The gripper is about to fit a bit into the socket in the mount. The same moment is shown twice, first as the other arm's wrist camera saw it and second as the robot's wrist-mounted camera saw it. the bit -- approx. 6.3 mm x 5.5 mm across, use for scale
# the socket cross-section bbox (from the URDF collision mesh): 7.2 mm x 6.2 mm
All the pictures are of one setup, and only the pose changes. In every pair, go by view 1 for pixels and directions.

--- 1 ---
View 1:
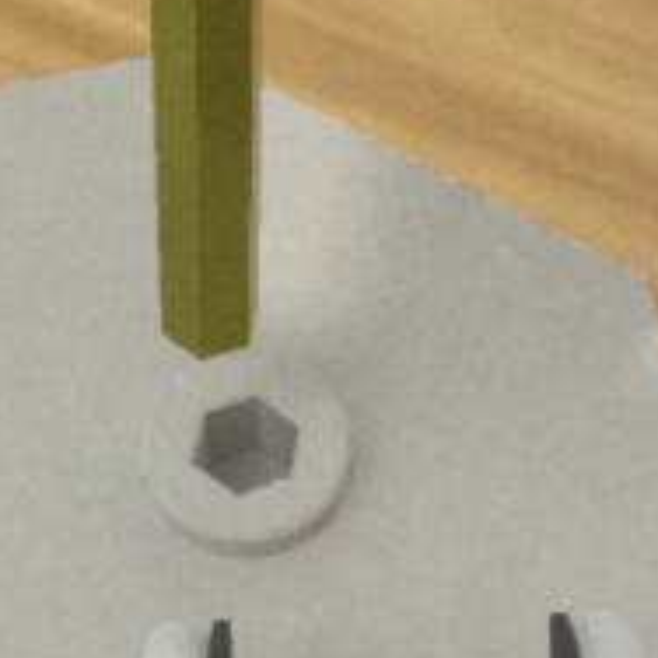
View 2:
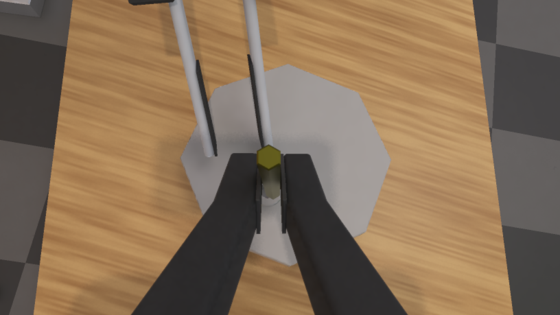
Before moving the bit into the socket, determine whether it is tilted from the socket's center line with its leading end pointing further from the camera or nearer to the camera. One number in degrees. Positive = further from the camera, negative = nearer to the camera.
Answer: -6.5
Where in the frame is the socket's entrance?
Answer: (247, 442)
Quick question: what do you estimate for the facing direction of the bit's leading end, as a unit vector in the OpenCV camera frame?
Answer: [-0.03, 0.61, 0.79]

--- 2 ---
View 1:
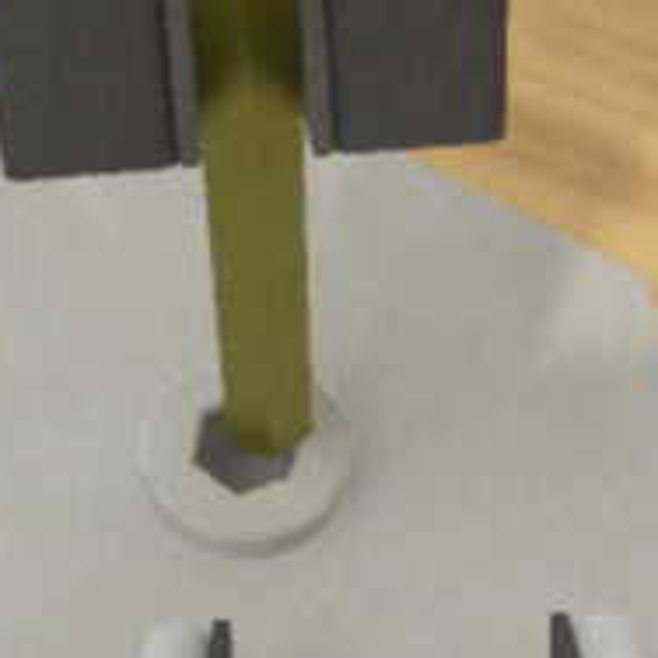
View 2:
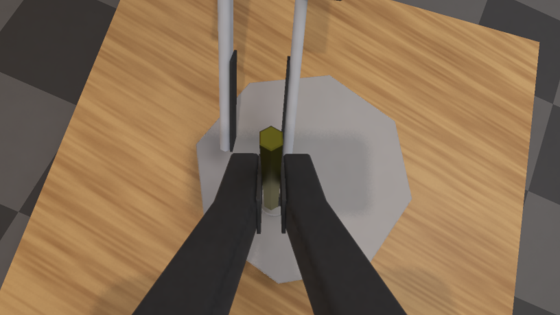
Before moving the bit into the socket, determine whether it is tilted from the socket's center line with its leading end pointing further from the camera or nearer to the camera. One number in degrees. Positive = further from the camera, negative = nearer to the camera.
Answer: 0.0
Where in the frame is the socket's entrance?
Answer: (247, 442)
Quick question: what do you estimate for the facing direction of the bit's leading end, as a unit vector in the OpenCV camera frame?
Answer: [0.00, 0.52, 0.86]

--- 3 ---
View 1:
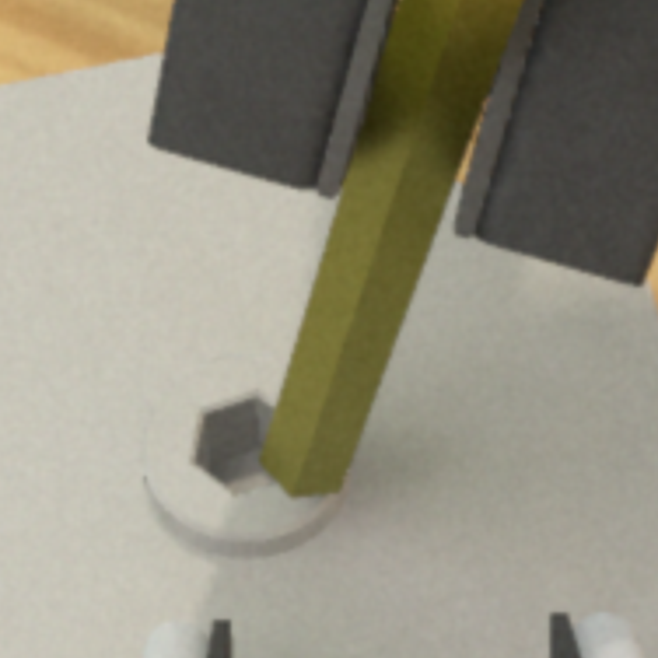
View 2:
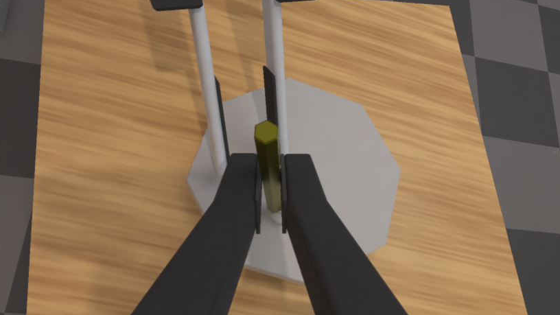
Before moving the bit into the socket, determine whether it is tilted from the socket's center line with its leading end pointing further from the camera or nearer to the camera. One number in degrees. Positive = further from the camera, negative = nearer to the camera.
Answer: 1.4
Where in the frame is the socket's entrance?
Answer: (247, 442)
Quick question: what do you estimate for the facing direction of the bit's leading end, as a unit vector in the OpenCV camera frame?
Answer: [-0.16, 0.50, 0.85]

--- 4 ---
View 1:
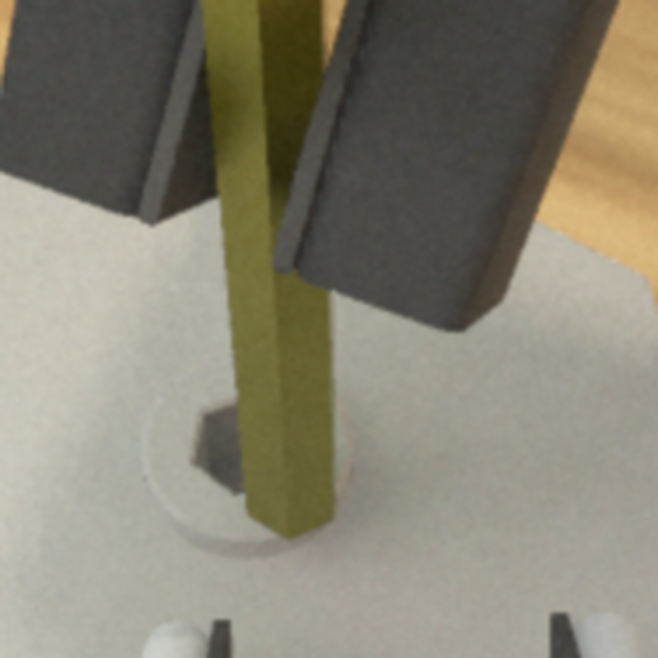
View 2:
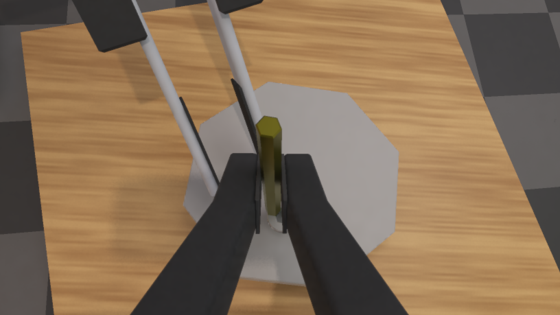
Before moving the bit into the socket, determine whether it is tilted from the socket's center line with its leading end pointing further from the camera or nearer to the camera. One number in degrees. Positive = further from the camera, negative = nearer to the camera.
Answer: 0.5
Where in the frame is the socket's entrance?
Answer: (247, 442)
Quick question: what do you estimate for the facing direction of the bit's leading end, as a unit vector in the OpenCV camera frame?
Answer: [0.01, 0.51, 0.86]

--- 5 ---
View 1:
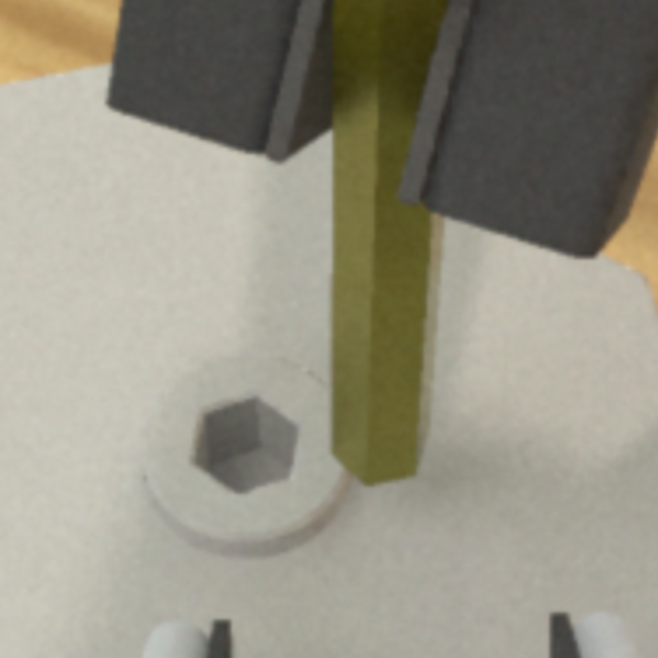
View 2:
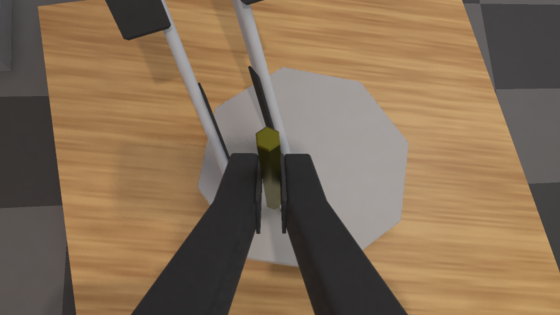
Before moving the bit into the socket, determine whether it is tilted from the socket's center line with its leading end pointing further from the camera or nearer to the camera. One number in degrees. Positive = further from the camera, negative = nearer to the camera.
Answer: 0.2
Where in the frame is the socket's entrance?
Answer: (247, 442)
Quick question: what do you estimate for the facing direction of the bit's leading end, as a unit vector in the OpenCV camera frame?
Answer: [-0.01, 0.52, 0.86]

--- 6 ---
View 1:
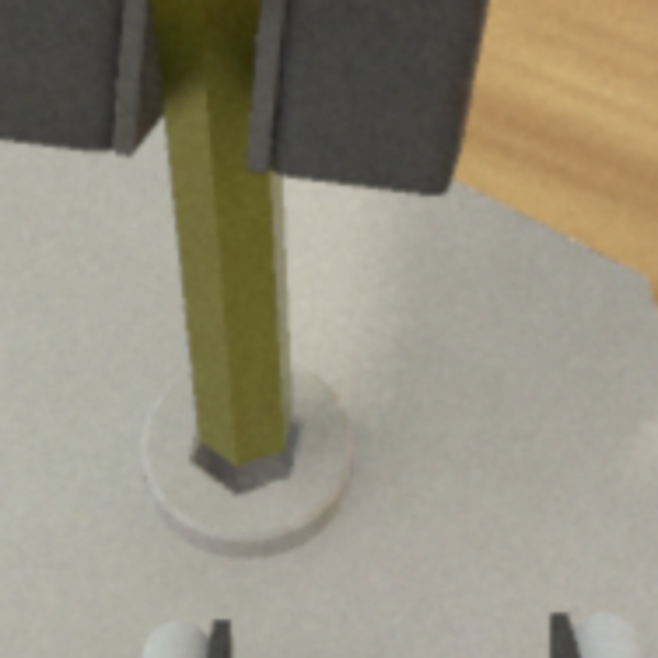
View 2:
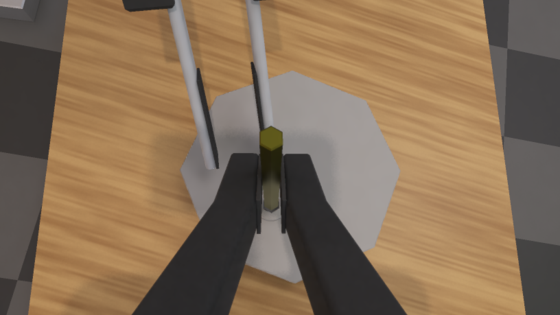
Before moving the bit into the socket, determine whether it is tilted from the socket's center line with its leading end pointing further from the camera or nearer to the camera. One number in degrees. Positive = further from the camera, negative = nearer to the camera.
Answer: 0.0
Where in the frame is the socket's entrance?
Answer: (247, 442)
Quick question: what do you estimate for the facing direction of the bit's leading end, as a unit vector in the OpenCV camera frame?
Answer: [0.00, 0.52, 0.86]
